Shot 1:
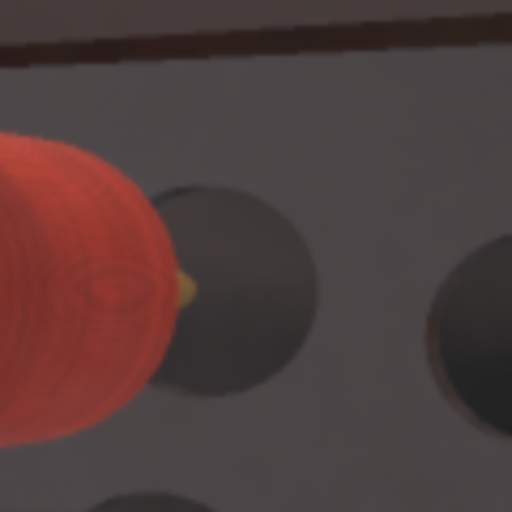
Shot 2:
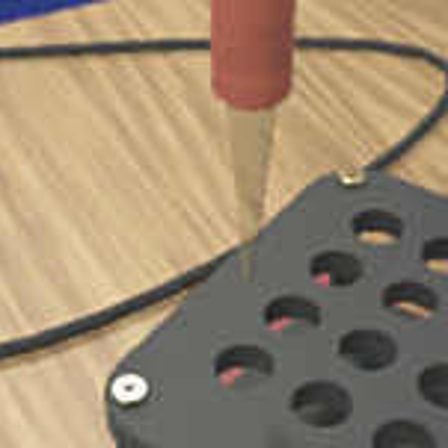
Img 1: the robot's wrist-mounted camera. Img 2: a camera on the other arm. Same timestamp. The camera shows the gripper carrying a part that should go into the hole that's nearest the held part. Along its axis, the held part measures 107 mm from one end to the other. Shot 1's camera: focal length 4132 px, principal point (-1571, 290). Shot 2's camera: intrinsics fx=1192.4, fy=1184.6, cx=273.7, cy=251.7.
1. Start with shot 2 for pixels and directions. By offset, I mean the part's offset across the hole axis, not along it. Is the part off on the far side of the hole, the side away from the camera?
Yes
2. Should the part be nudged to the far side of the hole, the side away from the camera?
No
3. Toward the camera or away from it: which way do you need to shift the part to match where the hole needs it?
Toward
